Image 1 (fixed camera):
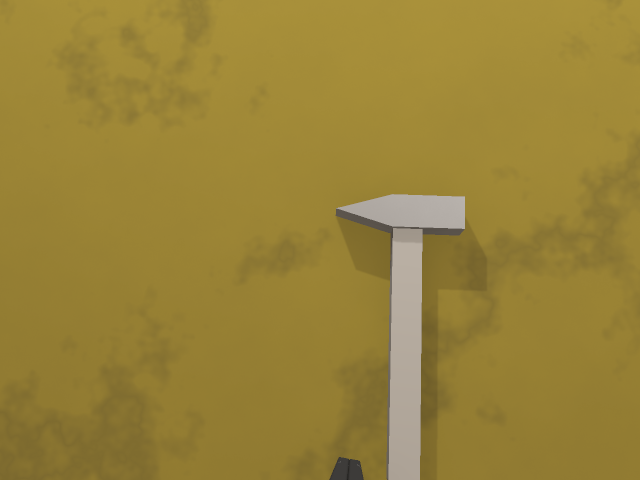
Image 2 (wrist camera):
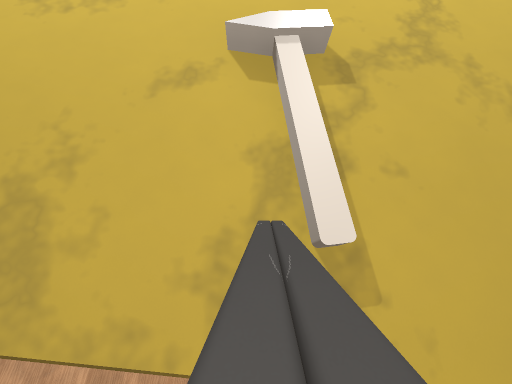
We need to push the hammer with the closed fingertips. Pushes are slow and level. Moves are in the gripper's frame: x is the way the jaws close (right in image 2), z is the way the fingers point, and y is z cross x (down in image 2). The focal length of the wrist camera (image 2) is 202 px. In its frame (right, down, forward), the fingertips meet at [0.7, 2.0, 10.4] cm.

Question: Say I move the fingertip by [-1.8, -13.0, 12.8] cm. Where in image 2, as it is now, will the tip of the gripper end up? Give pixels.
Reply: [245, 10]

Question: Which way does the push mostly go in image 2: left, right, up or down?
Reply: up

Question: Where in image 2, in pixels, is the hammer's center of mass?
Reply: [288, 42]

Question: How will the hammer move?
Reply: It slides, and turns clockwise by about 40° (seen from above).

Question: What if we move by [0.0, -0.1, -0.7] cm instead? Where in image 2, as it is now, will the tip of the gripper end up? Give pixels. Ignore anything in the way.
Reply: [270, 235]
